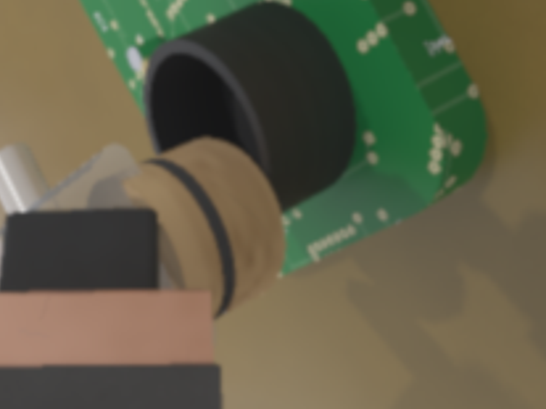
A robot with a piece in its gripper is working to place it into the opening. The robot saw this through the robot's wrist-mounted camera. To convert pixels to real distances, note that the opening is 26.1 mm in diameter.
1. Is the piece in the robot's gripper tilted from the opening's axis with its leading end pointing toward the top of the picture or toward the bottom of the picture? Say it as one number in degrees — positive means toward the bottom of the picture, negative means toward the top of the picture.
3
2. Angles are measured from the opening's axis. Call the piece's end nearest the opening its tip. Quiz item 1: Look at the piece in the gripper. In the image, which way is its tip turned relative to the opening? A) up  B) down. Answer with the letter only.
B
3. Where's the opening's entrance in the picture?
(201,142)
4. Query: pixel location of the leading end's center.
(230,218)
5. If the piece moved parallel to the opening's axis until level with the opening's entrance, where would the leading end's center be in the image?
(236,214)
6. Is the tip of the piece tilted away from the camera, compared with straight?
Yes
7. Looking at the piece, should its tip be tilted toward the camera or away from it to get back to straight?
toward
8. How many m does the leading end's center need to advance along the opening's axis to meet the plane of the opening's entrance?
0.0012 m
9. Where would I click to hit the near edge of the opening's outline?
(246,113)
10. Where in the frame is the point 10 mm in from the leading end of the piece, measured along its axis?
(175,243)
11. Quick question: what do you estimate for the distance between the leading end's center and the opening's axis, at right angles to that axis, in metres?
0.0116 m
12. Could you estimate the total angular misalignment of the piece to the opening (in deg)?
5°
